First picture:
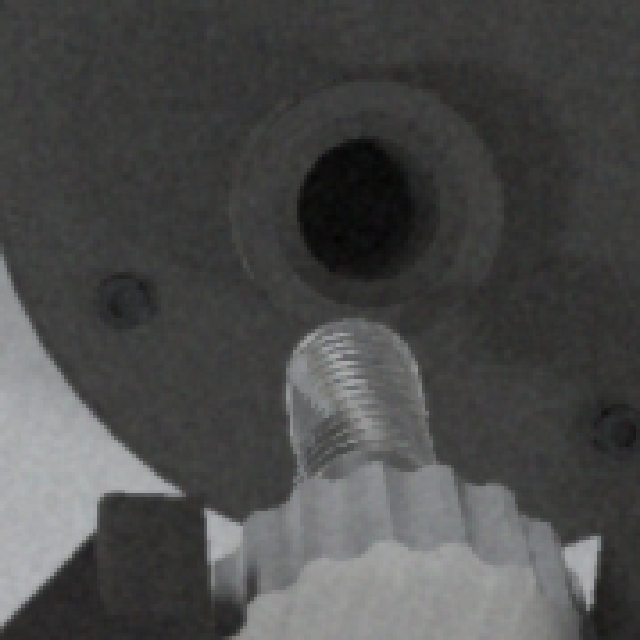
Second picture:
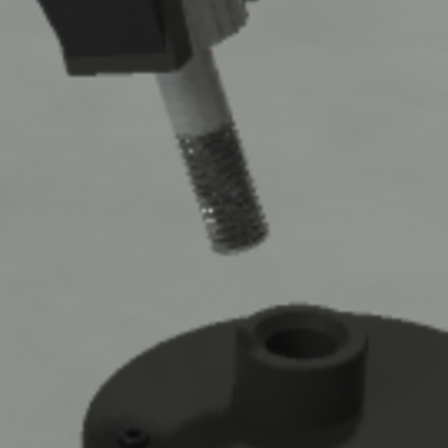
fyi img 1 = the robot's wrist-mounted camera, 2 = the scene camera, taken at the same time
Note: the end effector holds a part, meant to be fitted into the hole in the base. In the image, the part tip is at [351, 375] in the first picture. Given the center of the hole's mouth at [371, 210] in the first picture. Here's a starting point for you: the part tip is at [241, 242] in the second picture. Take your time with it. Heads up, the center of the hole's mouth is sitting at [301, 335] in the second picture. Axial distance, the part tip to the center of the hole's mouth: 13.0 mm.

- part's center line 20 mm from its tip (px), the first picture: [371, 508]
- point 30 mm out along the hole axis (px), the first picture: [421, 227]
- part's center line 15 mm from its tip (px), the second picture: [214, 157]
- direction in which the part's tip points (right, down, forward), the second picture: [0.25, 0.92, 0.31]
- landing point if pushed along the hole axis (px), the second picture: [239, 313]
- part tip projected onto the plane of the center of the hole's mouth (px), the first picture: [334, 357]

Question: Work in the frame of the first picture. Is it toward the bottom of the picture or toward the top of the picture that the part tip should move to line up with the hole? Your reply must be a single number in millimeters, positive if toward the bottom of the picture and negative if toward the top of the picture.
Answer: -11.7

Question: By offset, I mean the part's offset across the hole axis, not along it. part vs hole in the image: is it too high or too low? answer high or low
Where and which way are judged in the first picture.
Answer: low

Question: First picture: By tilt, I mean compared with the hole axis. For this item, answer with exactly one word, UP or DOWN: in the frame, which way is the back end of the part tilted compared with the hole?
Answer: DOWN

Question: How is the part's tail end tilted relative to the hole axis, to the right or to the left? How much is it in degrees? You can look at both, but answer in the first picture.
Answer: 1 degree left
